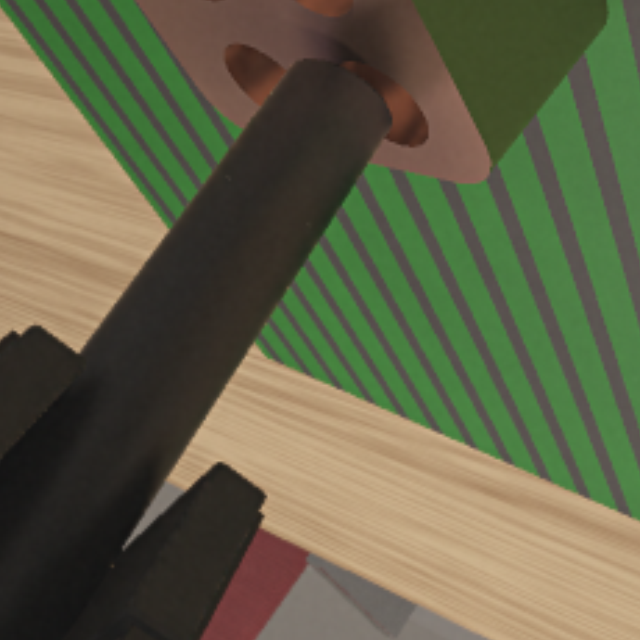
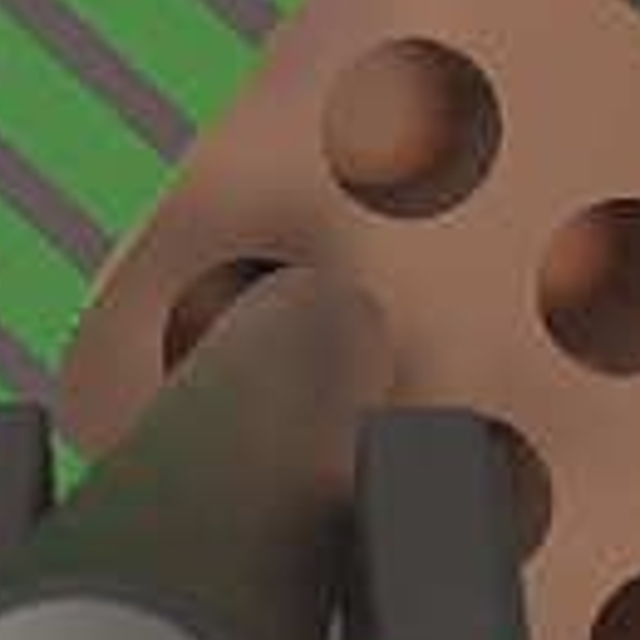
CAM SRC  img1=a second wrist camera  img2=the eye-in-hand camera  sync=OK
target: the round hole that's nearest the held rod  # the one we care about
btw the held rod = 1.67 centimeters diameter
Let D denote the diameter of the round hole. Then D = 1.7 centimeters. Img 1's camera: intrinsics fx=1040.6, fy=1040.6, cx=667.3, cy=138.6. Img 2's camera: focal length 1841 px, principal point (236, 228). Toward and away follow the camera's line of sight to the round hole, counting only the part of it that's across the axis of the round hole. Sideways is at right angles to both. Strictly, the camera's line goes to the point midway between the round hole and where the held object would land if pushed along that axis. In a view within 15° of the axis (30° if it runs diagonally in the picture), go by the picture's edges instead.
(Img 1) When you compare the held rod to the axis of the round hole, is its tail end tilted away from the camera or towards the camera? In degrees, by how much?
0°
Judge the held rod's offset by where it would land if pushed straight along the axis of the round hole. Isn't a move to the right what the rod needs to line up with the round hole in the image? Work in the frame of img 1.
Yes
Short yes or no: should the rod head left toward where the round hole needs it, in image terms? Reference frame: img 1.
No
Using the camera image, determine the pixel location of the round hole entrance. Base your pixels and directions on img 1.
(381, 105)
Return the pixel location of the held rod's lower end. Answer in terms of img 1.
(343, 94)
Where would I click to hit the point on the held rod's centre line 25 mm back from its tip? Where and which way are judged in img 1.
(248, 233)
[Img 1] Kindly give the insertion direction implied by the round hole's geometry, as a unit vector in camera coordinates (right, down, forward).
[0.45, -0.68, 0.58]
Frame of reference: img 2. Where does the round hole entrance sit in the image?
(251, 347)
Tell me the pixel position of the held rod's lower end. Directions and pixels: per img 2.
(306, 354)
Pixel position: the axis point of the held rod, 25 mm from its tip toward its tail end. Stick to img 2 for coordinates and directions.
(277, 410)
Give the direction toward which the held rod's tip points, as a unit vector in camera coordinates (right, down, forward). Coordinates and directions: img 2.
[0.13, -0.11, 0.99]
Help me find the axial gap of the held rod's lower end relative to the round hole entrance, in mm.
2.7
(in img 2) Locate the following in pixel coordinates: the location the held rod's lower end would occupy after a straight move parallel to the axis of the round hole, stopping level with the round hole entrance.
(305, 349)
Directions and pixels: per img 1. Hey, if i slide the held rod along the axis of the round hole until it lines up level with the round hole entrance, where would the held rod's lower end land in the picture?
(355, 82)
